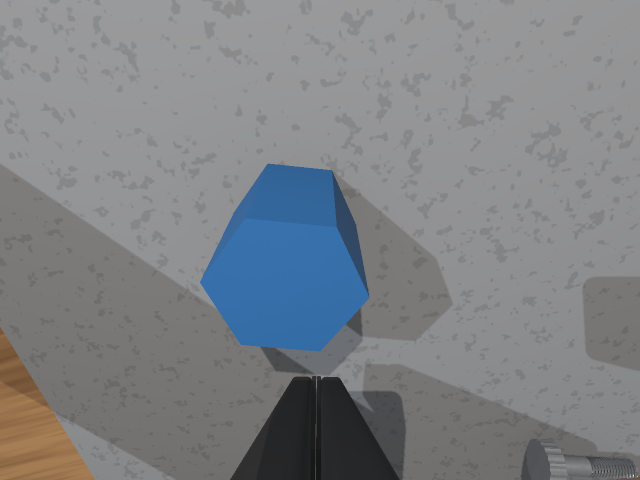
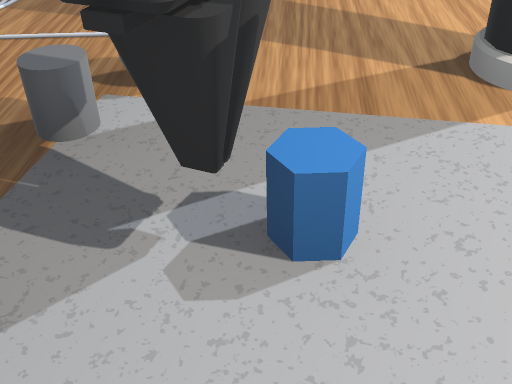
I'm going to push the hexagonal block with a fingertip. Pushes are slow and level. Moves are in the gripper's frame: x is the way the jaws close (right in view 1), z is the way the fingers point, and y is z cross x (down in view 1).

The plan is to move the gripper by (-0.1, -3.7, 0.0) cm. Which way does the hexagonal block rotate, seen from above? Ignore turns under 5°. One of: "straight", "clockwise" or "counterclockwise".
counterclockwise

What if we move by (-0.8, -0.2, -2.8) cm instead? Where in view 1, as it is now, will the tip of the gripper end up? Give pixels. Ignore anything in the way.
(284, 471)

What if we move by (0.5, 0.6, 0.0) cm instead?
(331, 409)
